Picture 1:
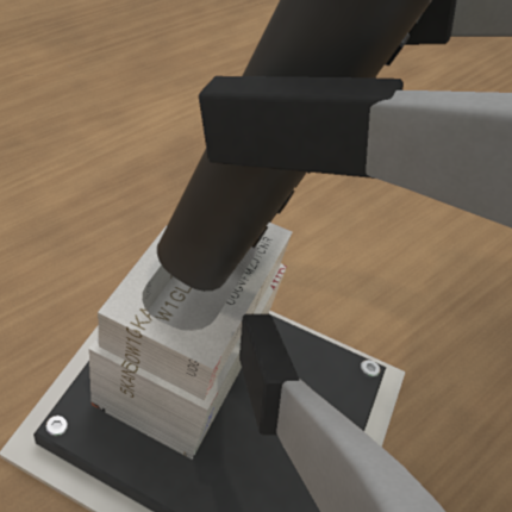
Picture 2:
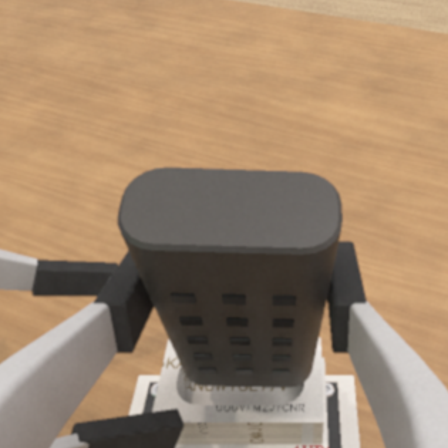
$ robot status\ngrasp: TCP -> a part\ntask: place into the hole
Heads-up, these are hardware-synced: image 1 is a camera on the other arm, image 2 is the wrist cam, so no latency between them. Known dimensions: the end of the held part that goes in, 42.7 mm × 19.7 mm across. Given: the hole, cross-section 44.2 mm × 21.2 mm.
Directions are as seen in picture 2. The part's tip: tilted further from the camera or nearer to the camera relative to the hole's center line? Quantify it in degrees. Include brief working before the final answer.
If it were straight, the part would be seen about 34° from end-on
It's seen about 20° from end-on
Its back end leans 34 - 20 = 14° nearer to the camera, so its tip points further from the camera
Final answer: further, 14°
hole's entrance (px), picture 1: x=202, y=269
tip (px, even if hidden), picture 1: x=213, y=232
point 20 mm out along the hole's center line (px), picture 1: x=213, y=216
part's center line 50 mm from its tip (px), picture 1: x=313, y=69
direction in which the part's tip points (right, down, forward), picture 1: [-0.30, 0.50, 0.81]
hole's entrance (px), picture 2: x=241, y=377
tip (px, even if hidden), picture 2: x=248, y=358
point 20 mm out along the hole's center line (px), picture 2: x=236, y=343
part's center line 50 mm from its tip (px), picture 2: x=240, y=289
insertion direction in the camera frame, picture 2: [0.00, 0.72, 0.70]
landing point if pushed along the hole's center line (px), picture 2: x=250, y=376
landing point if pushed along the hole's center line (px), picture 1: x=207, y=261
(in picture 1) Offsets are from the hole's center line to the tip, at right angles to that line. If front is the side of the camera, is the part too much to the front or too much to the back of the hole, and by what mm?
Too much to the back, 3.3 mm.
